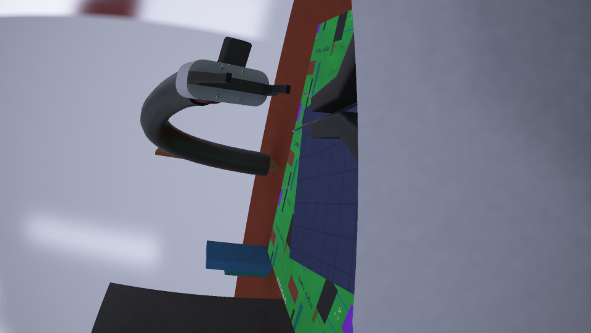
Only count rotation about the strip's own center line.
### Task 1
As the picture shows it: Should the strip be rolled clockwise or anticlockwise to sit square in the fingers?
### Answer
clockwise
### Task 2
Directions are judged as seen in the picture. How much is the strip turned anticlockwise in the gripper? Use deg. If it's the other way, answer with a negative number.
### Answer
29
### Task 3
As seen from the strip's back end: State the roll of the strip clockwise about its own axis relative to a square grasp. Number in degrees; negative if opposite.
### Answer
-29
